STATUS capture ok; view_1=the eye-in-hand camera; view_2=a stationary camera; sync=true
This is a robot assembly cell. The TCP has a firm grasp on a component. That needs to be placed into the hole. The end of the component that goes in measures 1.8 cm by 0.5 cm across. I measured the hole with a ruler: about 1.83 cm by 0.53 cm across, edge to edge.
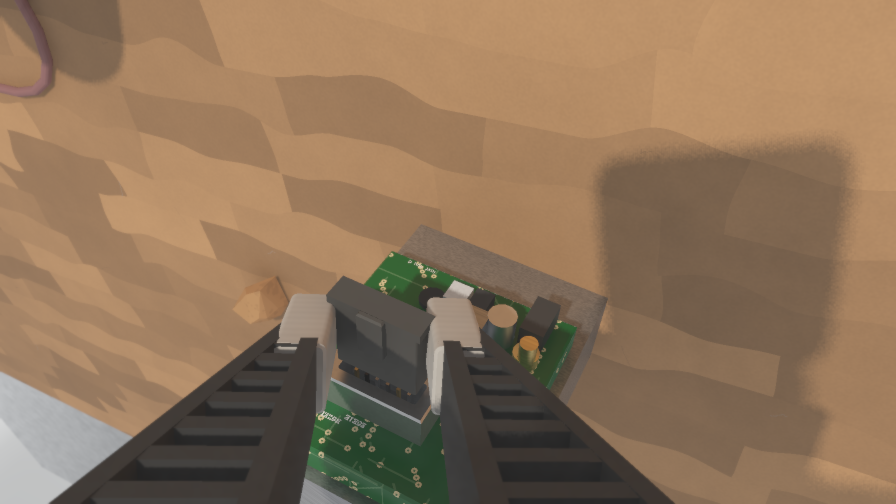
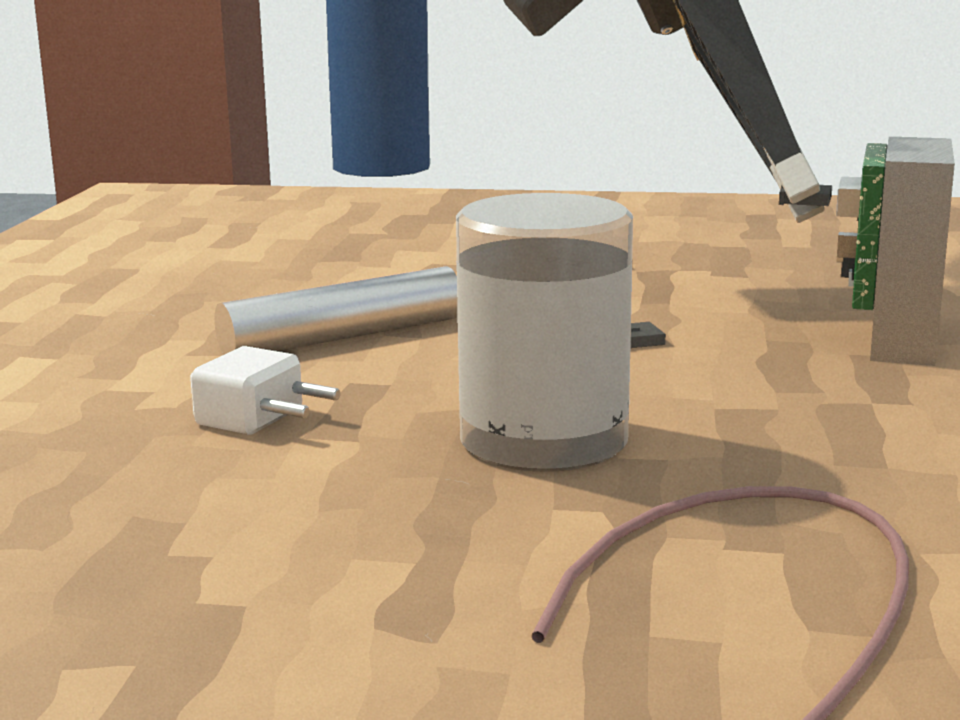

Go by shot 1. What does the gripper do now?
It's lined up and straight, so slide it straight in.

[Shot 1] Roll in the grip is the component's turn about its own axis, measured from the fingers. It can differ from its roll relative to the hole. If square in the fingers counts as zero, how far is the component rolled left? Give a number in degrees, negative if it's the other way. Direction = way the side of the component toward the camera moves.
30
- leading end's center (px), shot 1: (382,368)
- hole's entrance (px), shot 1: (382,376)
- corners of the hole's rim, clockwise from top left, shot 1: (351,349), (428,385), (415,405), (337,367)
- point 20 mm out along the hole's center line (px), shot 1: (379,312)
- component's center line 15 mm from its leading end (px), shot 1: (380,320)
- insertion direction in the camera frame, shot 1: [-0.05, 0.70, 0.72]
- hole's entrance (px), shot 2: (838,196)
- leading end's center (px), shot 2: (830,195)
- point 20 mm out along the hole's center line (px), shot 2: (786,193)
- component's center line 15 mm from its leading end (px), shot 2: (792,193)
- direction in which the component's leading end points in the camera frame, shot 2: [0.96, 0.08, -0.28]
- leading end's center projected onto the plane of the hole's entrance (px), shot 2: (838,195)
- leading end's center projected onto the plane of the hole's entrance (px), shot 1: (382,376)

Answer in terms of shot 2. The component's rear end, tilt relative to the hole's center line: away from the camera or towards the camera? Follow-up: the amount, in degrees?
0 deg

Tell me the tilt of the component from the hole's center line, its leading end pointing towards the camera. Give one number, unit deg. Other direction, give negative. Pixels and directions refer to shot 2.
0
